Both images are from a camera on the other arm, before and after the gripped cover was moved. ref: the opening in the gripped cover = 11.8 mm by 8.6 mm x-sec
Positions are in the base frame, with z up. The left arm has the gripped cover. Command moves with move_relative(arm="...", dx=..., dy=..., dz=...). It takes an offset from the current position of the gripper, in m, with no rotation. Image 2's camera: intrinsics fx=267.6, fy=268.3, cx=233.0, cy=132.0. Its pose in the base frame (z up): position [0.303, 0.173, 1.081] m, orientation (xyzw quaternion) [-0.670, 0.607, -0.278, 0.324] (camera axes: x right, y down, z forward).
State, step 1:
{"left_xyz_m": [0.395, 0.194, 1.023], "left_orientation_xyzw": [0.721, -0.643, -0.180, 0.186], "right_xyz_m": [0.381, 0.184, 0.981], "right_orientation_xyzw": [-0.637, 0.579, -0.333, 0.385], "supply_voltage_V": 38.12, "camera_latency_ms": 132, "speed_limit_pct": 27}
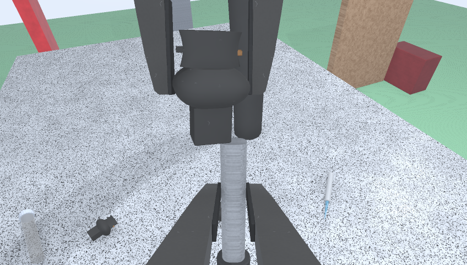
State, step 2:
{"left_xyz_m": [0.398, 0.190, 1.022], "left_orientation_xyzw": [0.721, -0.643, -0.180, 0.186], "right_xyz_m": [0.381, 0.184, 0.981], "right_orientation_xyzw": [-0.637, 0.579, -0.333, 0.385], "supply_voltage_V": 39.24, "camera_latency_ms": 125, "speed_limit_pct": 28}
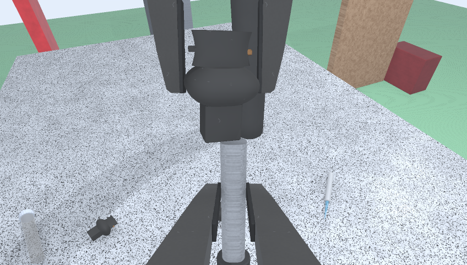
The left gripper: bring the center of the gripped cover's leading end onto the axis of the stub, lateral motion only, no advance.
move_relative(arm="left", dx=-0.004, dy=-0.007, dz=0.001)
